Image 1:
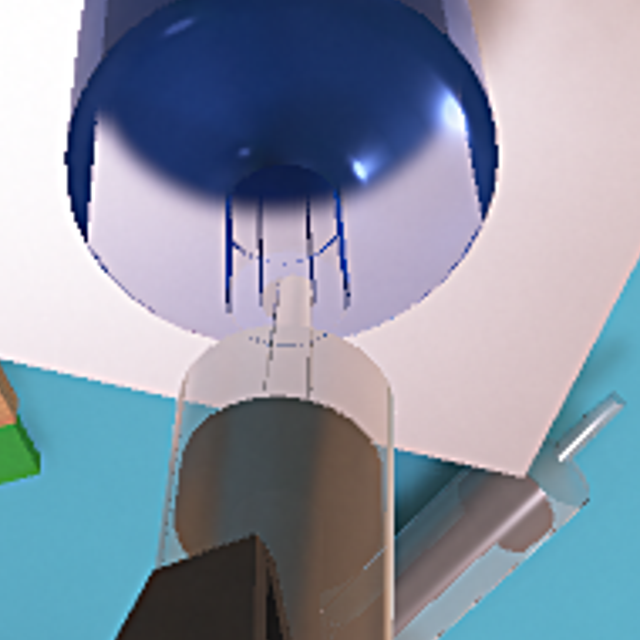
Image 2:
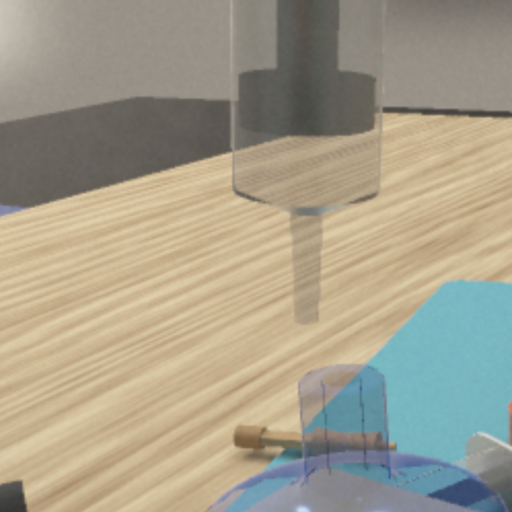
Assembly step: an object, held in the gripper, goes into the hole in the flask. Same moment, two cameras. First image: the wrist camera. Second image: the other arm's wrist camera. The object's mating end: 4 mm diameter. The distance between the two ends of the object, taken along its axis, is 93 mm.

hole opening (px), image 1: [287, 299]
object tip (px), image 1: [294, 289]
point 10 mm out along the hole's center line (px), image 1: [291, 359]
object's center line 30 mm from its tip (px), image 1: [278, 509]
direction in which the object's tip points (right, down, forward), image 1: [0.08, -0.66, 0.75]
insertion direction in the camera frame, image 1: [0.00, -0.65, 0.76]
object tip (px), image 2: [306, 320]
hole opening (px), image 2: [341, 378]
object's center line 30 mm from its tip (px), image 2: [307, 90]
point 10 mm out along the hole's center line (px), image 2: [336, 312]
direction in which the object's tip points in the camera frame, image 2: [-0.04, 0.96, 0.28]
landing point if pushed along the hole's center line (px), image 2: [312, 406]
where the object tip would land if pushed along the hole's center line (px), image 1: [290, 216]

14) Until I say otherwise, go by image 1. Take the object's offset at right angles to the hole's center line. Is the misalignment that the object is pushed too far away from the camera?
No

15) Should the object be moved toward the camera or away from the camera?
away from the camera

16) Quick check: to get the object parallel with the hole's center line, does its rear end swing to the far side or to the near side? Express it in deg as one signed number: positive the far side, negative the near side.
-1

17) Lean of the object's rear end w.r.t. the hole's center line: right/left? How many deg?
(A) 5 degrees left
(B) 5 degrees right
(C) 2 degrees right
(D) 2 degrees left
A

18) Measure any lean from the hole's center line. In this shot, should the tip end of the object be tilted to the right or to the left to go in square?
It should be tilted to the left.

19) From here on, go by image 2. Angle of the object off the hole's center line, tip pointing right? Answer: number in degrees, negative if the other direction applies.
-5

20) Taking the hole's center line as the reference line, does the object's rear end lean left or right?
right
